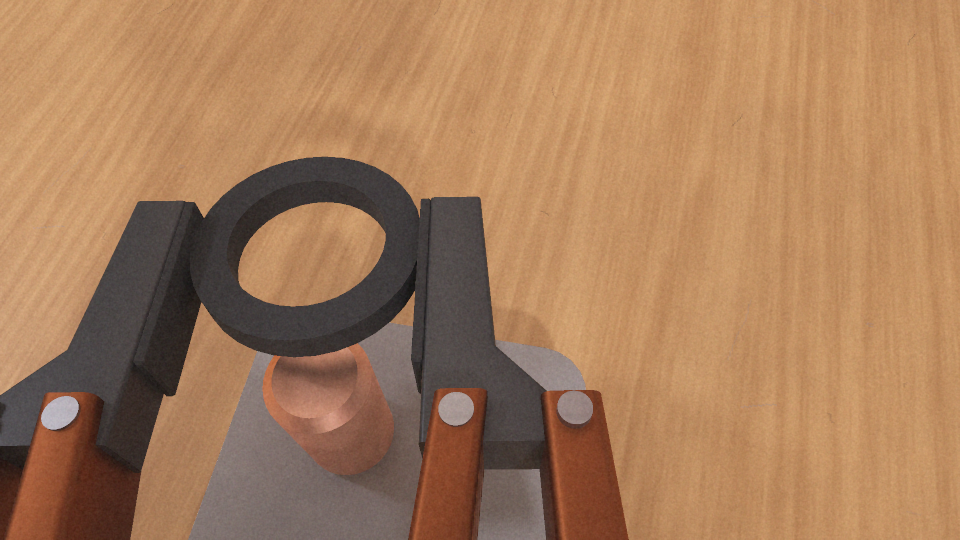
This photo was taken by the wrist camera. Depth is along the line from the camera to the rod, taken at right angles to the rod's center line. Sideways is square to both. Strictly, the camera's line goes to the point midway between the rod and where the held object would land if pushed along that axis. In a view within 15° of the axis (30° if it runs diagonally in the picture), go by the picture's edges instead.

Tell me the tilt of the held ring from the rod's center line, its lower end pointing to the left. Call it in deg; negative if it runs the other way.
3
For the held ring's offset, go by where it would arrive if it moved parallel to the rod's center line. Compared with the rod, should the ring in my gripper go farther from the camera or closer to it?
It should go closer to the camera.
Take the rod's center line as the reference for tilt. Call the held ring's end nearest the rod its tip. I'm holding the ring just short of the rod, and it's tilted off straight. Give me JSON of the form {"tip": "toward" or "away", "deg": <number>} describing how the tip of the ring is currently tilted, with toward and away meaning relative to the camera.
{"tip": "toward", "deg": 5}
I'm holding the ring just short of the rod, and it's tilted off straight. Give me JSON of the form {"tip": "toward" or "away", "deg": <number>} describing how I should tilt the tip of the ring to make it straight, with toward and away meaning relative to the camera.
{"tip": "away", "deg": 5}
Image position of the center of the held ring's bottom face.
(314, 259)
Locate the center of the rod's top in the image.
(314, 376)
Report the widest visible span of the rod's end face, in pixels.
89
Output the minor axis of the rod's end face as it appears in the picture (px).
78
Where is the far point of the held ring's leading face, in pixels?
(274, 190)
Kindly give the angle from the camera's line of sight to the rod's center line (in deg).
24
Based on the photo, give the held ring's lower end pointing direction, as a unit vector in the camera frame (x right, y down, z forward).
[0.02, 0.57, 0.82]
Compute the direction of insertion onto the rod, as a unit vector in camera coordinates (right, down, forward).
[0.01, 0.49, 0.87]
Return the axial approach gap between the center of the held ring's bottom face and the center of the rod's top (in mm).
5
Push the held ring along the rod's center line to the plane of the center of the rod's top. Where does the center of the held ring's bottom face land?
(321, 274)
